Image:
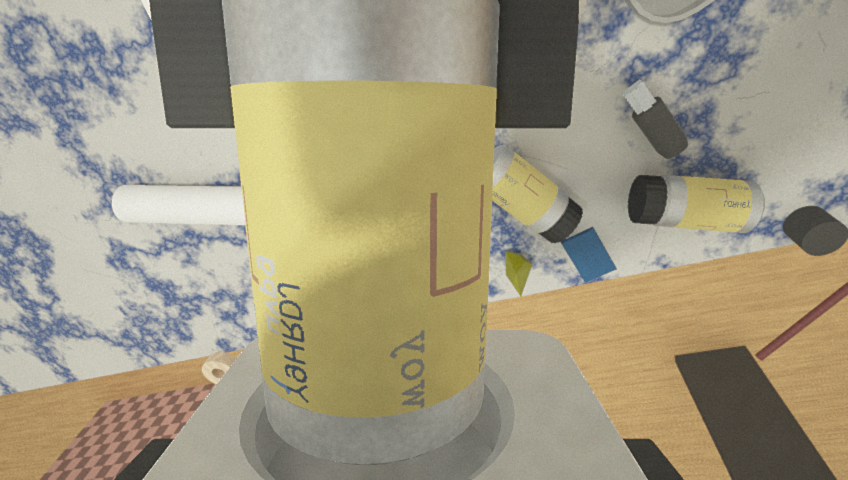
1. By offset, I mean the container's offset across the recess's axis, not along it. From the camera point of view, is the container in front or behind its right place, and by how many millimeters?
In front, 3 mm
